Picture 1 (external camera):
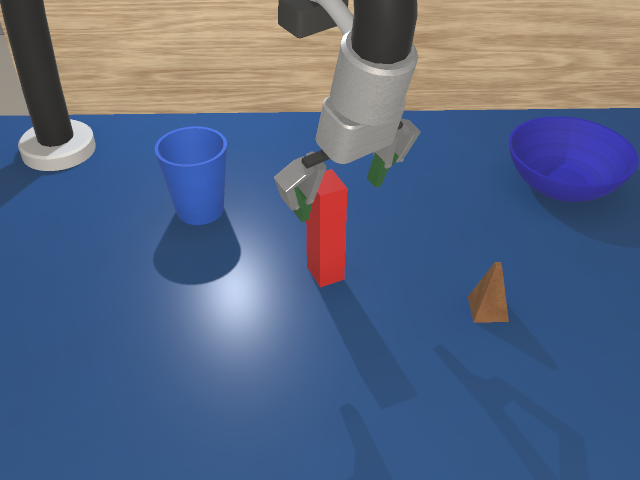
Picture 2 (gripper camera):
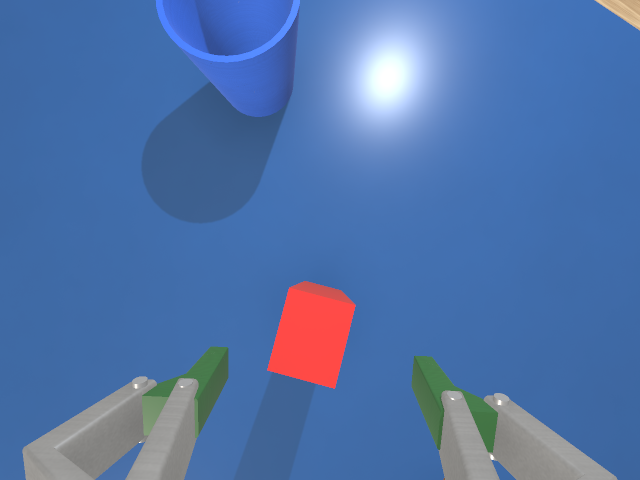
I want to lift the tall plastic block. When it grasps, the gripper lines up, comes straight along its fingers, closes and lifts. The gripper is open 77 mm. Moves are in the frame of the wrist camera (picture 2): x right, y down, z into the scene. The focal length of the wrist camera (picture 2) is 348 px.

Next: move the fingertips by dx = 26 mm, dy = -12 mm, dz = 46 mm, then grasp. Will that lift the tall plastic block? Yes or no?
No

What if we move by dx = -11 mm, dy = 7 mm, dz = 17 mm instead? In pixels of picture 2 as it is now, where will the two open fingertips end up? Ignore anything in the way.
[213, 366] and [378, 373]

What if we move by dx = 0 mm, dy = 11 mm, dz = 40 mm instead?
[248, 357] and [392, 364]
